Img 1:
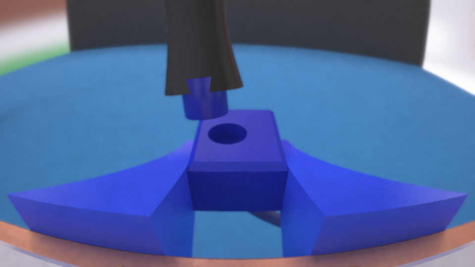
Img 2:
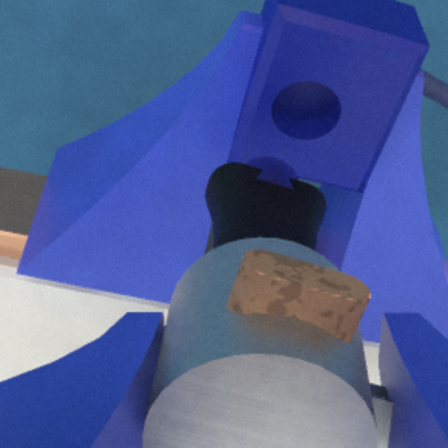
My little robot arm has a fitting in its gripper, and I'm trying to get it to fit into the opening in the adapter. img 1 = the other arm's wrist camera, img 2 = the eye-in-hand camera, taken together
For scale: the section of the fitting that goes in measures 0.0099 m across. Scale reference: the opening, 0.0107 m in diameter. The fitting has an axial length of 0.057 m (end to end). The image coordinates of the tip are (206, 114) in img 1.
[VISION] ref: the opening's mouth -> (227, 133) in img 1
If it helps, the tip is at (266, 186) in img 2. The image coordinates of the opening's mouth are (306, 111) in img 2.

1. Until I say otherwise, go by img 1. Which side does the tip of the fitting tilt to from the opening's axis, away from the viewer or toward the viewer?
Toward
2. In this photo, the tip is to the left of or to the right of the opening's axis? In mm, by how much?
4.8 mm left
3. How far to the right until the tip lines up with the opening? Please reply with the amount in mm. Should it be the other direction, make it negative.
4.8
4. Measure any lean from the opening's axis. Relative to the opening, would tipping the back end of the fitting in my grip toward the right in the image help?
Yes
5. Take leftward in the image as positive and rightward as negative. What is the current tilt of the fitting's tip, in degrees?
-4°
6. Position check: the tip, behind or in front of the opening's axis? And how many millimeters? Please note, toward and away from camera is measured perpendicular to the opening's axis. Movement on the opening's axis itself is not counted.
7.8 mm in front
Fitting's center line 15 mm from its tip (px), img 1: (199, 47)
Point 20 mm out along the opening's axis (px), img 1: (225, 61)
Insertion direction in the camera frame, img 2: [0.00, -0.70, 0.71]
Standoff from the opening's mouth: 10.1 mm
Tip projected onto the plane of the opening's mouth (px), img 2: (265, 147)
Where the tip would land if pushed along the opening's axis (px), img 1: (209, 151)
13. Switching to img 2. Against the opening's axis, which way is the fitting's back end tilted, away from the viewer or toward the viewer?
Toward
